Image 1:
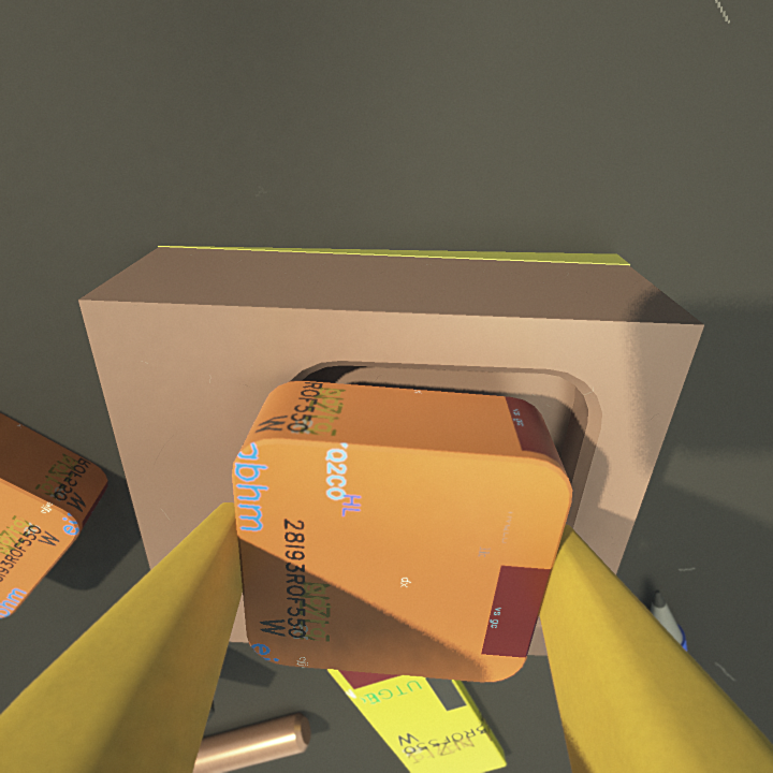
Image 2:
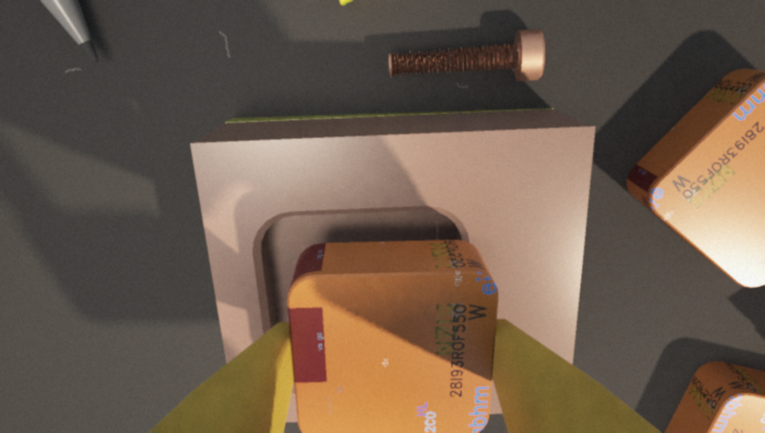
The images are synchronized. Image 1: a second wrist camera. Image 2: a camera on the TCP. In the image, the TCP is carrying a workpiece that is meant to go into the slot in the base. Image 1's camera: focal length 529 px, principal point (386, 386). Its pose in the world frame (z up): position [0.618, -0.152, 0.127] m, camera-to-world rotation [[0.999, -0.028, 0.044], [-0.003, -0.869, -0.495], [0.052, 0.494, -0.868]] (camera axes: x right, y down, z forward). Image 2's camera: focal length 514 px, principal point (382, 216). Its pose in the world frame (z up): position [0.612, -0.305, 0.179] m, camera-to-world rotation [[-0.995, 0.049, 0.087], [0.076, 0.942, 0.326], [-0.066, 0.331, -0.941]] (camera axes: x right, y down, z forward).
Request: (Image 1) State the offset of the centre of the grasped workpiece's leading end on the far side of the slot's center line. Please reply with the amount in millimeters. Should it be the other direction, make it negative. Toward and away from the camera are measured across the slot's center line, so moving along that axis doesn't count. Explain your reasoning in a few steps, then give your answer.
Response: Image 1: leading end at (396, 501), slot at (431, 497)
Image 2: leading end at (390, 321), slot at (364, 307)
Let g be the gap along the axis, d the offset away from image 1's camera, and s the offset to the right in image 1
s ≈ -7.4 mm
In image 1 it looks 0.5 mm out along the axis: 0.66 g + 0.75 d + 0.04 s = 0.5
In image 2 it looks 3.9 mm out along the axis: 0.49 g - 0.86 d + 0.15 s = 3.9
Solving: g = 4.8 mm, d = -3.1 mm
=> -3.1
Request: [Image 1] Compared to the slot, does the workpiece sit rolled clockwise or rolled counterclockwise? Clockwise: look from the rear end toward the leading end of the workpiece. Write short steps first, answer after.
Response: Across its leading end, its midline runs from (270, 491) to (522, 511)
Matched to the slot, that would run from (270, 494) to (523, 508)
So it's rolled about 2° clockwise
=> clockwise
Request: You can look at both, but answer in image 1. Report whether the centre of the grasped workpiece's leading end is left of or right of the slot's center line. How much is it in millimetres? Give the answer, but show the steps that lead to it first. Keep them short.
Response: Leading end at (396, 501), slot at (431, 497)
Gap along the axis ≈ 4.7 mm
Pushed straight in, it lands at (396, 486)
Its miss has a component of 34.6 px left
Scale that way ≈ 4.7 px/mm
Offset = 34.6 / 4.7 = 7.4 mm
=> left, 7.4 mm
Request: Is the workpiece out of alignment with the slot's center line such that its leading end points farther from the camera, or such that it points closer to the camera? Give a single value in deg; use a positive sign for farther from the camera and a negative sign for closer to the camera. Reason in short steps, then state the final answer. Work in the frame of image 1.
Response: If it were straight, the workpiece would be seen about 42° from end-on
It's seen about 40° from end-on
Its rear end leans 42 - 40 = 2° closer to the camera, so its leading end points farther from the camera
=> 2
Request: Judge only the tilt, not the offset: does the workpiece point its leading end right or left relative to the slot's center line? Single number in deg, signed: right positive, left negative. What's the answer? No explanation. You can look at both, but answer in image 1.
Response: 1
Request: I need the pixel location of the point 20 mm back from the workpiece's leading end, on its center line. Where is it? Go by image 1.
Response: (392, 578)
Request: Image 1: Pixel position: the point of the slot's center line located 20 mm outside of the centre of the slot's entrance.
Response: (436, 571)
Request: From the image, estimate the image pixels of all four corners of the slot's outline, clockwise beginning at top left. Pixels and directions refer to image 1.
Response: (283, 367), (603, 380), (545, 596), (299, 586)
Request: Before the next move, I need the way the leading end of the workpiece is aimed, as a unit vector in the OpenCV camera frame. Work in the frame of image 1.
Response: [0.05, -0.46, 0.89]
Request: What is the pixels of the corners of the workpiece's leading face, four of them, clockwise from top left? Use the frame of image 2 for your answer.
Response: (297, 244), (481, 240), (471, 389), (308, 394)
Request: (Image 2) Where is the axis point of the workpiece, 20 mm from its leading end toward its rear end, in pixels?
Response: (393, 363)
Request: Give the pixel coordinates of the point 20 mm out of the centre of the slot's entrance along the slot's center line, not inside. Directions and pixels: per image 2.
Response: (362, 344)
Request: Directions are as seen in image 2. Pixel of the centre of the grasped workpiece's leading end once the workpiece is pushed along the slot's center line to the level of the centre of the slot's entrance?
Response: (389, 313)
